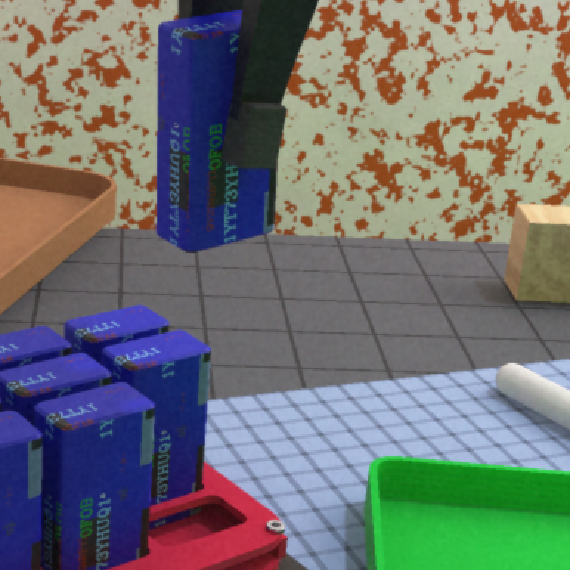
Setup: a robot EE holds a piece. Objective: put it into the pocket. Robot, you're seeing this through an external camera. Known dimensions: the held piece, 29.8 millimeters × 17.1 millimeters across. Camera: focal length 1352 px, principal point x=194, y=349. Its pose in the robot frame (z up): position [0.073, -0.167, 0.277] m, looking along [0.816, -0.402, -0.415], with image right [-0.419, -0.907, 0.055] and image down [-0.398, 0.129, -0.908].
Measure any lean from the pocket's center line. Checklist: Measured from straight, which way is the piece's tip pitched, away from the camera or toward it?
The tip is pitched 3° away from the camera.
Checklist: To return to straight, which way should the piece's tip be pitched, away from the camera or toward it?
The tip should be pitched 3° toward the camera.
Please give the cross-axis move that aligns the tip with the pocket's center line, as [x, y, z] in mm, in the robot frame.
[-0.2, 1.9, 0.0]
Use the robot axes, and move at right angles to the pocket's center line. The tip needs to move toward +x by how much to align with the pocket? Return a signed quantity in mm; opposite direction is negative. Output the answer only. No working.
0
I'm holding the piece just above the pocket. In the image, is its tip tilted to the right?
Yes
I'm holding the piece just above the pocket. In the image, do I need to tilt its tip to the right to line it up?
No
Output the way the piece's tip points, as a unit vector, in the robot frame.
[0.03, -0.05, -1.00]
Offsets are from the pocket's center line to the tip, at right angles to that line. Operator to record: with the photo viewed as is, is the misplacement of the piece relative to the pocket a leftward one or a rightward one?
Rightward
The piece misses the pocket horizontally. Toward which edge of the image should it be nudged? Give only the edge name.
left
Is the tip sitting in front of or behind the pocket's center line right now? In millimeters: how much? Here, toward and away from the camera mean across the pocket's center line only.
1 mm behind
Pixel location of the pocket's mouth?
x=191, y=520
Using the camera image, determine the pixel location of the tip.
x=215, y=233
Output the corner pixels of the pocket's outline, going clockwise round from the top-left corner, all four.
x=130, y=520, x=215, y=493, x=251, y=520, x=165, y=549
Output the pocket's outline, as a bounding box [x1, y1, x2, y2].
[130, 493, 251, 549]
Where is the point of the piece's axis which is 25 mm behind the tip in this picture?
x=218, y=144
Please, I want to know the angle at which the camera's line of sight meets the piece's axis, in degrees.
68
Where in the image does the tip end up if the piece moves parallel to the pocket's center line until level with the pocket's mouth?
x=197, y=518
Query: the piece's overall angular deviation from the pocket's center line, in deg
3
